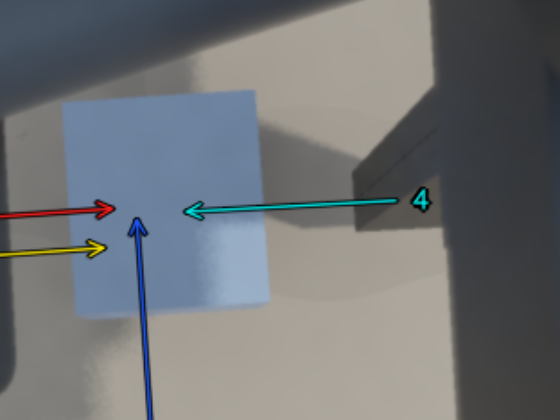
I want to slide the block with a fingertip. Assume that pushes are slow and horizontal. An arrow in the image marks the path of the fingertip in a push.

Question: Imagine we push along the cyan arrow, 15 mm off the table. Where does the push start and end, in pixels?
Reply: From [396, 200] to [186, 211]

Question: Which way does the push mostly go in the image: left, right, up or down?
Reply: left

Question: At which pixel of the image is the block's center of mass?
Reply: [166, 211]

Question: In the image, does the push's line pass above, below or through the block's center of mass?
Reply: Through it

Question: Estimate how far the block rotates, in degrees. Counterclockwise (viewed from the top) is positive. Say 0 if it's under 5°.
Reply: 0
